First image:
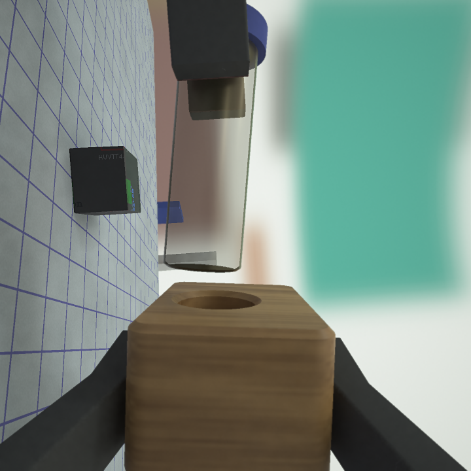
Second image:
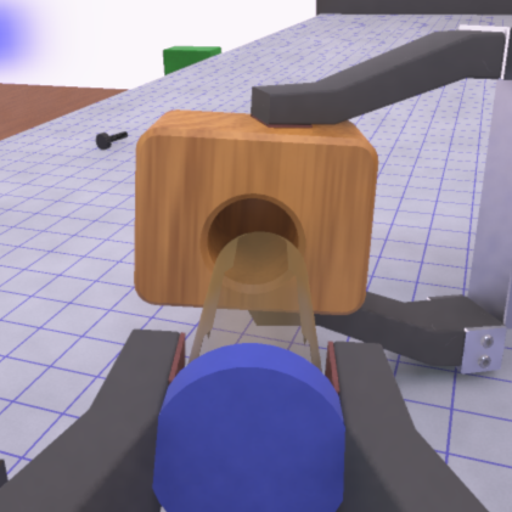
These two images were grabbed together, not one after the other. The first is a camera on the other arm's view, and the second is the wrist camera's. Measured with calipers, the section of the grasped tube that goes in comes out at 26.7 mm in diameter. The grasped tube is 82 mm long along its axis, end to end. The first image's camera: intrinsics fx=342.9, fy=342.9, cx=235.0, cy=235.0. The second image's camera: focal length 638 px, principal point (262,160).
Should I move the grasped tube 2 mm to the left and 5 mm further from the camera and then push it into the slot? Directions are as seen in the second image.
No. That move goes the wrong way. Swing the grasped tube's rear end 3° further from the camera, pivoting on its leading end. Shift the grasped tube 2 mm to the left and 5 mm nearer to the camera. Then guide it straight in.
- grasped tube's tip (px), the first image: (202,267)
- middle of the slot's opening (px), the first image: (216,298)
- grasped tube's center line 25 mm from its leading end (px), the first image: (208,195)
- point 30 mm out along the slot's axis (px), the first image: (219,213)
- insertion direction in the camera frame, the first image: [-0.03, 1.00, 0.03]
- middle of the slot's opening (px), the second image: (252,244)
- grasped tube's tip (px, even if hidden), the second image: (260,276)
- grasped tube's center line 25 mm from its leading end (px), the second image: (258,312)
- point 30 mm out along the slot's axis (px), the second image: (250,285)
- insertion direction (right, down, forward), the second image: [0.00, -0.22, 0.98]
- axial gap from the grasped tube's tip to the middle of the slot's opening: 11 mm
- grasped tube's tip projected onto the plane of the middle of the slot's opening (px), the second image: (260,261)
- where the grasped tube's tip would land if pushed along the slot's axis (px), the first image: (201,299)

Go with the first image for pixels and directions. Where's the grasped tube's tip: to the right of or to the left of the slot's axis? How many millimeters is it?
5 mm left

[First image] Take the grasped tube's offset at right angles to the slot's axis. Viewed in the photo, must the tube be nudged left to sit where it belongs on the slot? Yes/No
No
